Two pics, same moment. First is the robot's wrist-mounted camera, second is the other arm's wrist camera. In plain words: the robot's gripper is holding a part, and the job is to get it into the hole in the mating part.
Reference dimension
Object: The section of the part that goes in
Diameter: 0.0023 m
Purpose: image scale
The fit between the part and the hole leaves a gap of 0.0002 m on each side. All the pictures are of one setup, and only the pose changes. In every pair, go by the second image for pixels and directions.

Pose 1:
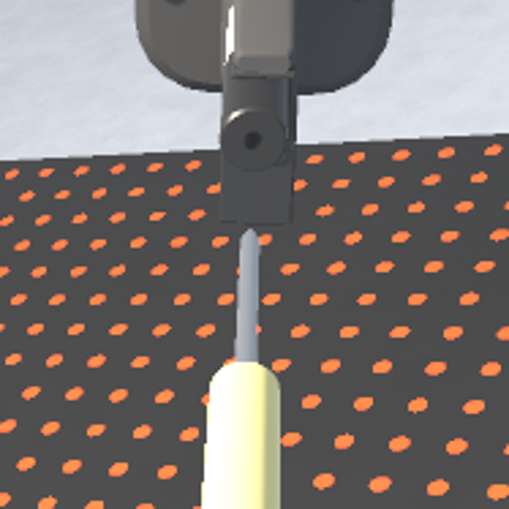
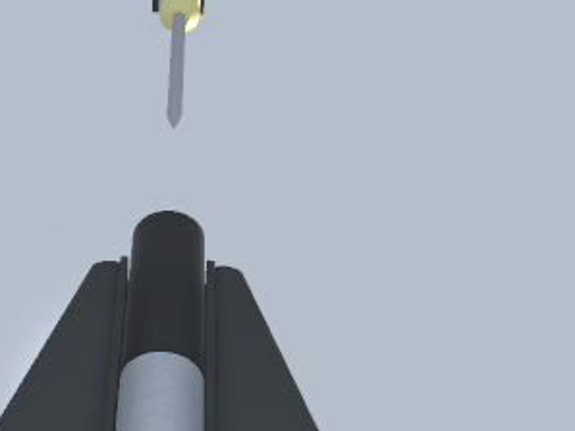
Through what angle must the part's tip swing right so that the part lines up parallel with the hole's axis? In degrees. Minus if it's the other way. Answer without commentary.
0
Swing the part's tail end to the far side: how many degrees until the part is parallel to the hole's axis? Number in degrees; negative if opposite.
0
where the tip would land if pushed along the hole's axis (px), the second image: [168, 238]

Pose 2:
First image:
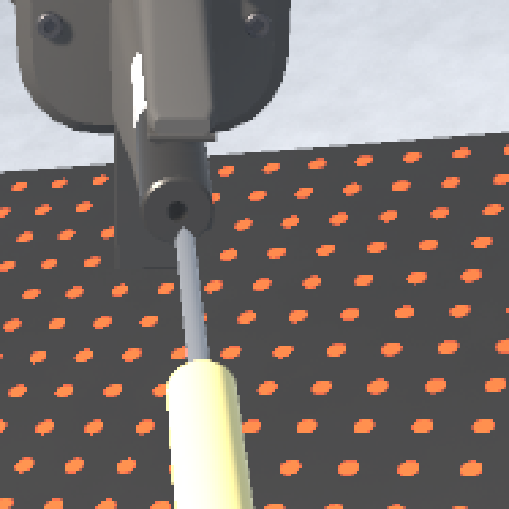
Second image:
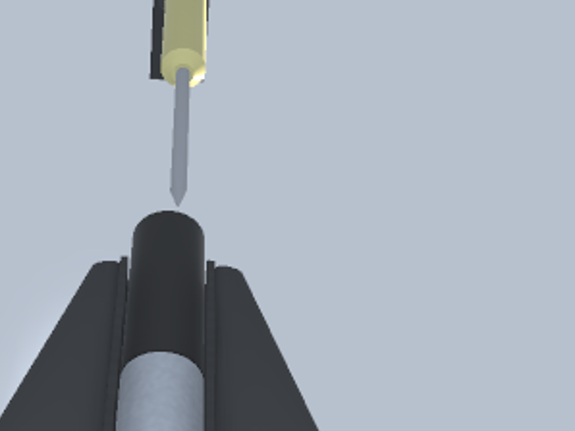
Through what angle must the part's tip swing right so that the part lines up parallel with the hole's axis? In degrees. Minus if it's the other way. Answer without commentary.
0
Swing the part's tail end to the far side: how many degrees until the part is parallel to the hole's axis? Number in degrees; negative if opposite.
0
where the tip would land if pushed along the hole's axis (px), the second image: [176, 235]

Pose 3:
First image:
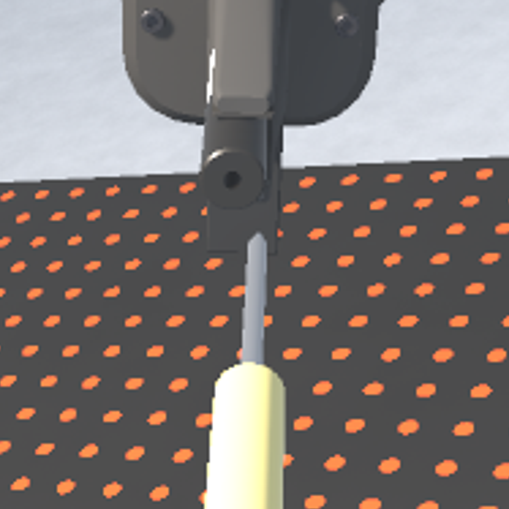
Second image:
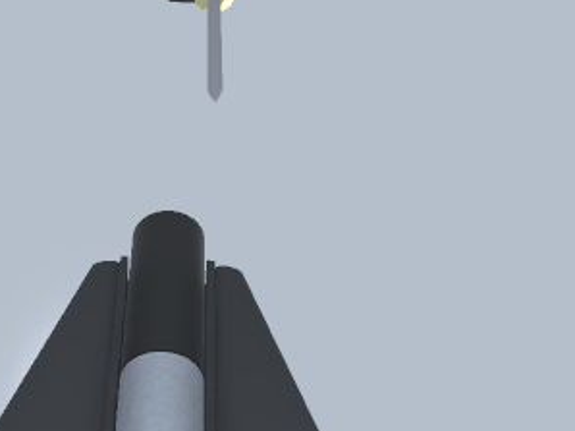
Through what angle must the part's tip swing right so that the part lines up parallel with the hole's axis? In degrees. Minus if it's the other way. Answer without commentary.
0
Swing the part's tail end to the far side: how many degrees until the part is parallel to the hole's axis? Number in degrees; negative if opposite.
-1
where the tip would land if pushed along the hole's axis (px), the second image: [216, 217]

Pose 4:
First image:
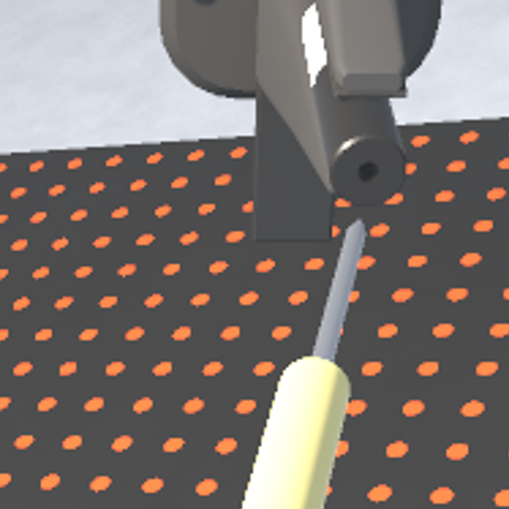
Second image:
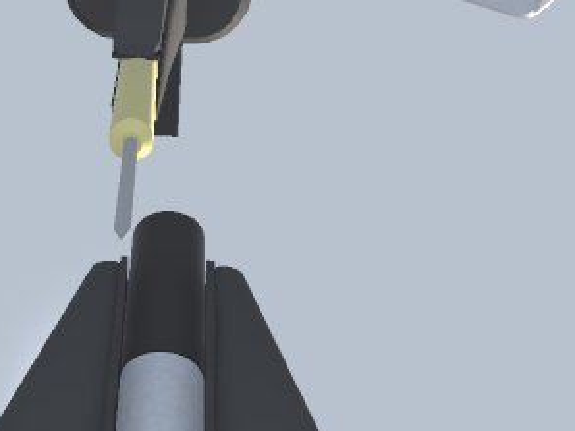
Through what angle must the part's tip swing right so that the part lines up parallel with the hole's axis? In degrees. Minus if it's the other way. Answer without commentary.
0
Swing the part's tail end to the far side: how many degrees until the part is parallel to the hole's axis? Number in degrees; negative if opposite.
-12
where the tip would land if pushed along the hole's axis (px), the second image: [121, 239]
